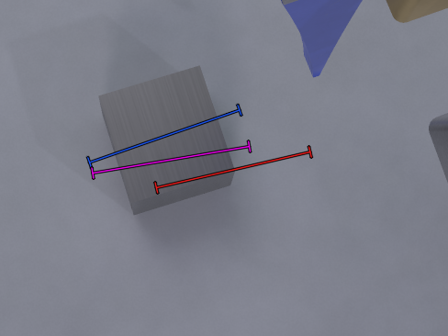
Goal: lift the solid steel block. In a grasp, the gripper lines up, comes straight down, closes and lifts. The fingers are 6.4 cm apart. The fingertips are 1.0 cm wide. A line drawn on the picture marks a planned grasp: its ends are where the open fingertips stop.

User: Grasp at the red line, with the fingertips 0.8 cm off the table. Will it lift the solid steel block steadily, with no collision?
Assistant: No.
